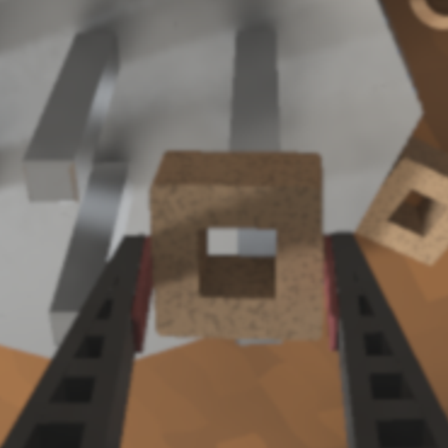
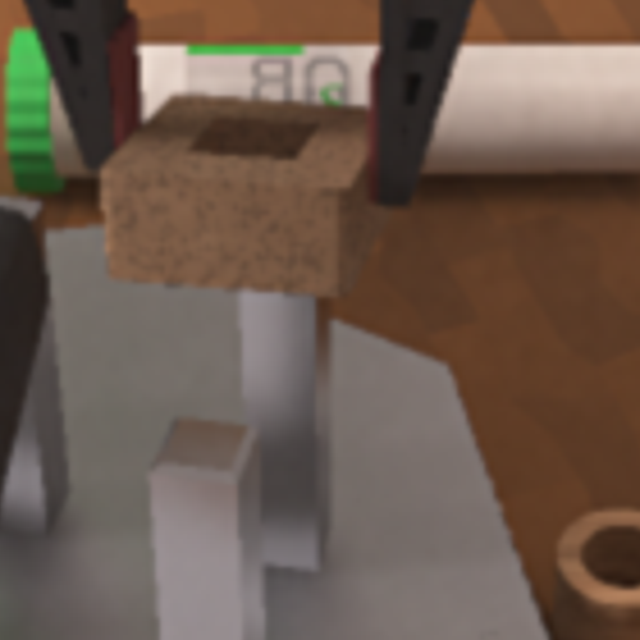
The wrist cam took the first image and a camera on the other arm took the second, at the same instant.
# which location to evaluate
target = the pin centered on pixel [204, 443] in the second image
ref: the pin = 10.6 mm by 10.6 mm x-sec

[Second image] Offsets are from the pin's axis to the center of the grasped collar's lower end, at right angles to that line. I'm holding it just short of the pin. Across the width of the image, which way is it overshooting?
To the right.

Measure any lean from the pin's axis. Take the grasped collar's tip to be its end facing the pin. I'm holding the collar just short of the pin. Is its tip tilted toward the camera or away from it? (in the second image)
Toward the camera.

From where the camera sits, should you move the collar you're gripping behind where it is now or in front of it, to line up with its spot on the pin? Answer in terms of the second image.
In front

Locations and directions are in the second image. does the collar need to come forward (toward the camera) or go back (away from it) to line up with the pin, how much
forward, 34.8 mm

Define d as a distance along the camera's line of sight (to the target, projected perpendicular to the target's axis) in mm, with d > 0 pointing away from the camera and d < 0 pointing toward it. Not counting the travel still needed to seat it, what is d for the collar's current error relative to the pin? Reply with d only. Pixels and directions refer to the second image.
34.8
